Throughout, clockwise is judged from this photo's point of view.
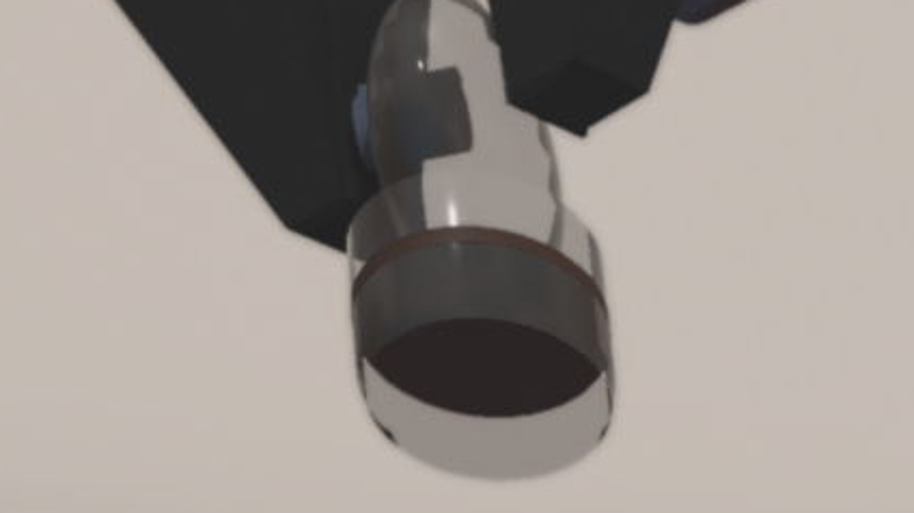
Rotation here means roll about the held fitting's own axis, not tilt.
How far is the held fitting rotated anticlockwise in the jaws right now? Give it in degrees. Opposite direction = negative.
-29
